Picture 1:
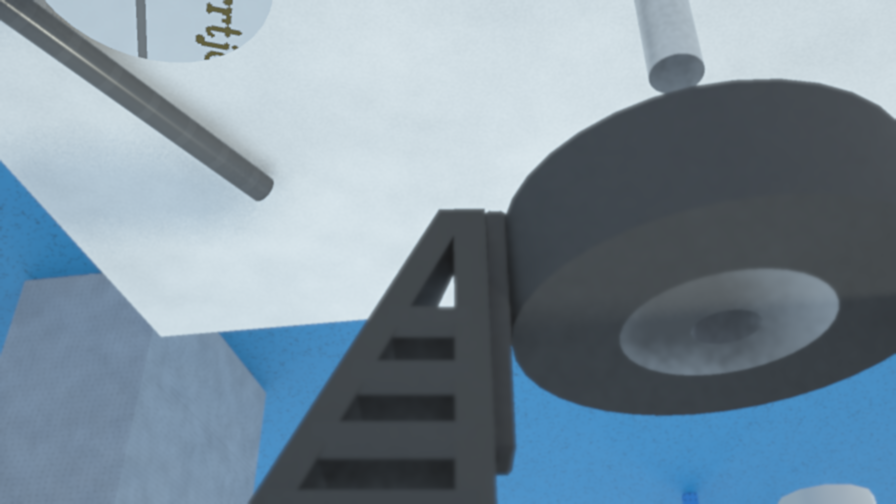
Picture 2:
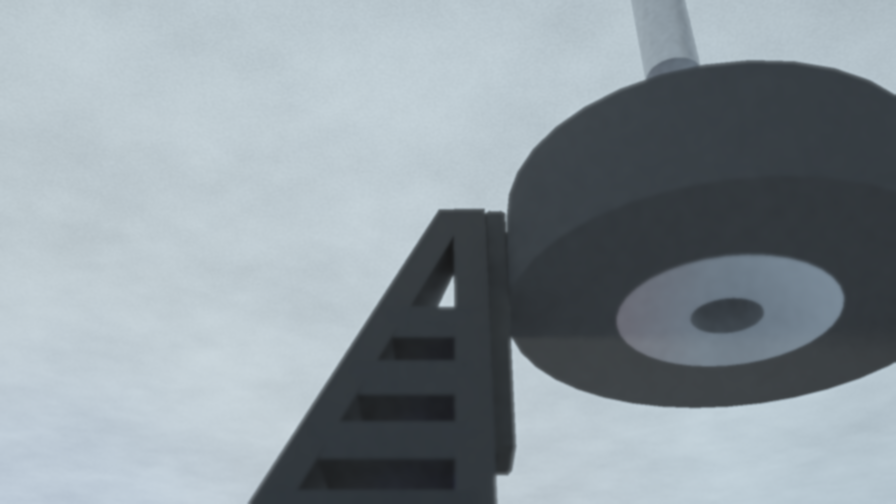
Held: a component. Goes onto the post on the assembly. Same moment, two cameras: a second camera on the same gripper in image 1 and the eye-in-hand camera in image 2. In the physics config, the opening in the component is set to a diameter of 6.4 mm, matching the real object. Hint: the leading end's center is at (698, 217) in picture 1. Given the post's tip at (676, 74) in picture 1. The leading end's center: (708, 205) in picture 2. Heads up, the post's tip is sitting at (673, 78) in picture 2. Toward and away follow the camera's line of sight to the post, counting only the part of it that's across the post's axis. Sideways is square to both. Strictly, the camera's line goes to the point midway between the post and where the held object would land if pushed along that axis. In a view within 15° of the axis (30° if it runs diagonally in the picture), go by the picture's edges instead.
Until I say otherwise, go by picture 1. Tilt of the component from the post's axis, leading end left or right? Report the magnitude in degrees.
left, 2°

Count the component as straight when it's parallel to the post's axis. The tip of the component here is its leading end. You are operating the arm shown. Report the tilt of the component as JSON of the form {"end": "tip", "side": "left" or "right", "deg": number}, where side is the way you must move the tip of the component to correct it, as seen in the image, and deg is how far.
{"end": "tip", "side": "right", "deg": 2}

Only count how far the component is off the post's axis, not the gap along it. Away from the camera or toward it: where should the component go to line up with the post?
Toward it

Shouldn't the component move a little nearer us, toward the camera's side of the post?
Yes
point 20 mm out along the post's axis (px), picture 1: (706, 217)
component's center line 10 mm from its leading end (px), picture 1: (720, 302)
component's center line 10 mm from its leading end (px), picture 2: (722, 291)
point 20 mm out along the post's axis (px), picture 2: (703, 221)
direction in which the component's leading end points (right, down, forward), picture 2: [0.04, -0.82, 0.57]
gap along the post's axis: 19.0 mm
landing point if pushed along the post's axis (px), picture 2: (679, 69)
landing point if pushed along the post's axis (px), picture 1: (671, 82)
